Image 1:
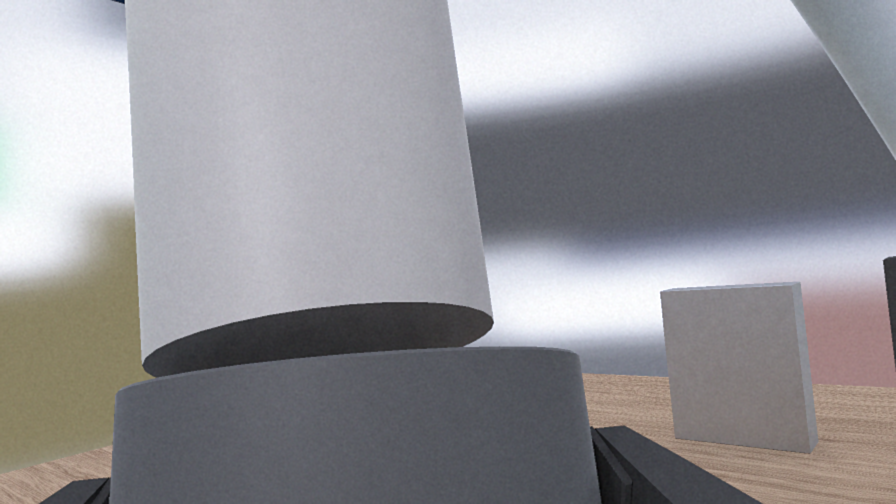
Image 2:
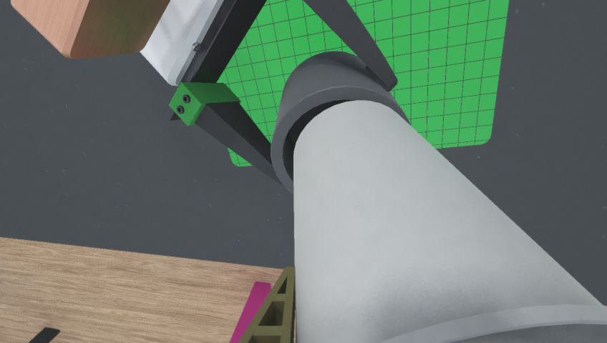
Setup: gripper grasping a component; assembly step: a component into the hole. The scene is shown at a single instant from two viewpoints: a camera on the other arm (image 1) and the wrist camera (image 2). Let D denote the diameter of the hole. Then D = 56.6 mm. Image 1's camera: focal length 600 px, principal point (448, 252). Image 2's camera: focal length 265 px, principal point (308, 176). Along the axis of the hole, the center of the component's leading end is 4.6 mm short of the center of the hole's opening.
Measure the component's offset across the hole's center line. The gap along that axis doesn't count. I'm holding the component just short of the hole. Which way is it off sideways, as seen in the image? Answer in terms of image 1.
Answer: Left.

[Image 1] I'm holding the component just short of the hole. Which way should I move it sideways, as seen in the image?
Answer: Right.

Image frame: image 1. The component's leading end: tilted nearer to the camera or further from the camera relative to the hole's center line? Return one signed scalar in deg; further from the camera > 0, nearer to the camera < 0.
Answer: -5

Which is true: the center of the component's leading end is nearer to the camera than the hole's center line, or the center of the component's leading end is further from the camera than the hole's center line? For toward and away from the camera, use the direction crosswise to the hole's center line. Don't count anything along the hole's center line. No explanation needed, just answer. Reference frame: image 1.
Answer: further

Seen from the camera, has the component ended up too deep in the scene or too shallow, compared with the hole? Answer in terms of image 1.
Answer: Too deep

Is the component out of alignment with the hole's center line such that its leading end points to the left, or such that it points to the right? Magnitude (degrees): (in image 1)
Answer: right, 3°
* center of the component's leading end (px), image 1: (329, 351)
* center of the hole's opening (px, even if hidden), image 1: (361, 377)
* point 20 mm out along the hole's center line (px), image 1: (354, 255)
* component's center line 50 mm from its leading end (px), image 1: (303, 90)
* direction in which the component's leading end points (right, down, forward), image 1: [0.16, 0.93, -0.33]
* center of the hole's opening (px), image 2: (341, 156)
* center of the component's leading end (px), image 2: (351, 156)
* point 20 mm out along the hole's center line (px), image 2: (346, 182)
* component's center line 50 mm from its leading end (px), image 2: (388, 243)
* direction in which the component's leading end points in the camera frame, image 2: [-0.10, -0.60, 0.79]
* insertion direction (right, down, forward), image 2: [0.00, -0.60, 0.80]
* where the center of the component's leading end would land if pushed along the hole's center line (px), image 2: (350, 151)
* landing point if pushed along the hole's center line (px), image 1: (330, 380)
